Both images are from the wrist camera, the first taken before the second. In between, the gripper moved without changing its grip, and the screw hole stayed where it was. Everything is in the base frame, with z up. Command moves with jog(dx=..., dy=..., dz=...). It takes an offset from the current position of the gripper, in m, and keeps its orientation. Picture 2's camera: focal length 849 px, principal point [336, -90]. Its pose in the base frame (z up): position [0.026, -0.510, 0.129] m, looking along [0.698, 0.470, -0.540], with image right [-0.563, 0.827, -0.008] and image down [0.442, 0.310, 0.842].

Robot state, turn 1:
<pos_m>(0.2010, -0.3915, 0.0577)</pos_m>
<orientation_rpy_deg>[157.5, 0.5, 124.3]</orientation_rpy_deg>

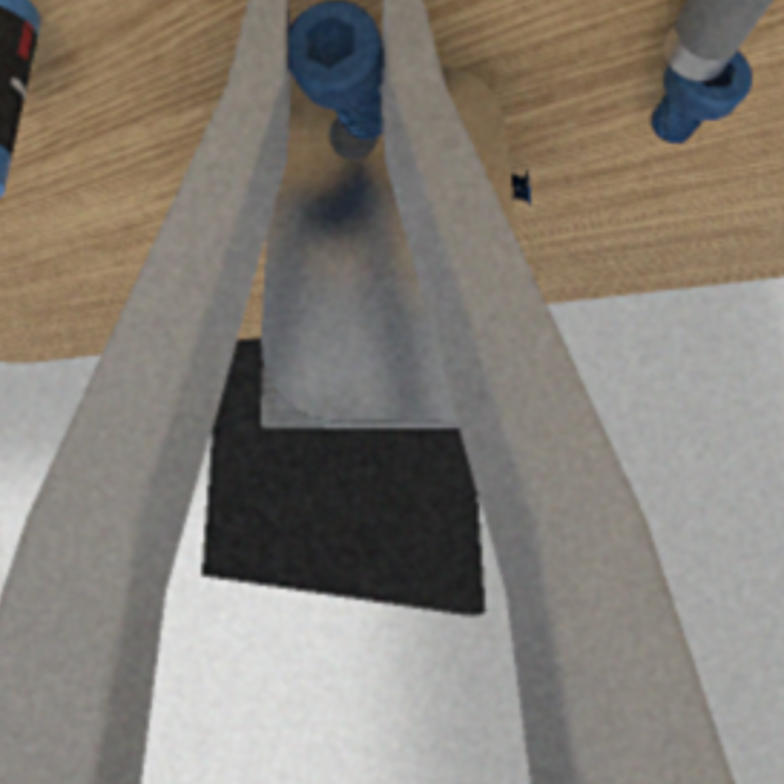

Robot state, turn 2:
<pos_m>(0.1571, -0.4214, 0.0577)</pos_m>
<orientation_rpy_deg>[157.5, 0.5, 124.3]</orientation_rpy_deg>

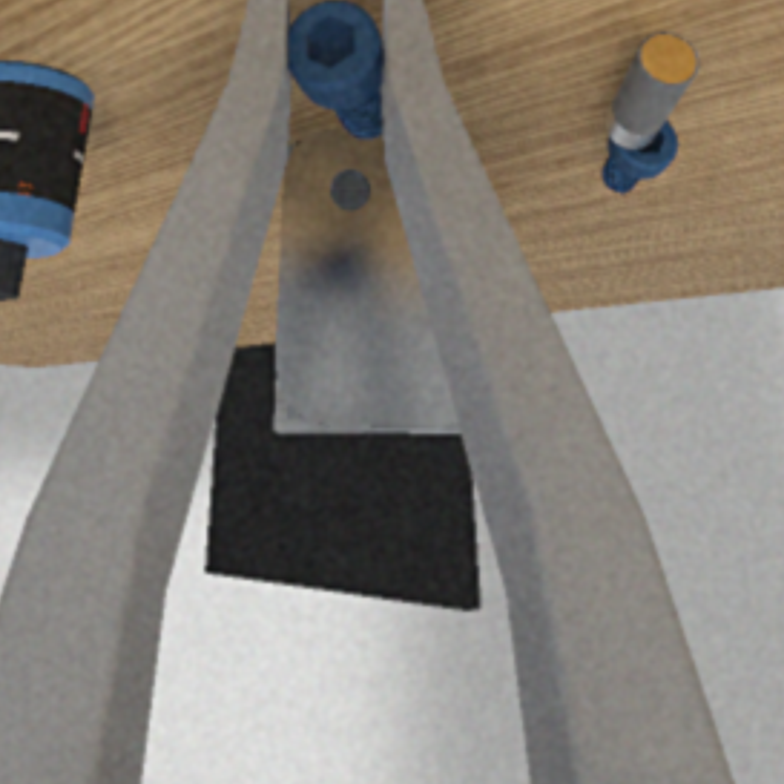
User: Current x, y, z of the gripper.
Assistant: (0.1571, -0.4214, 0.0577)

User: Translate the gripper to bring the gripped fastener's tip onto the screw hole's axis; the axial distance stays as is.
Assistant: jog(dx=0.0015, dy=-0.0022, dz=-0.0045)
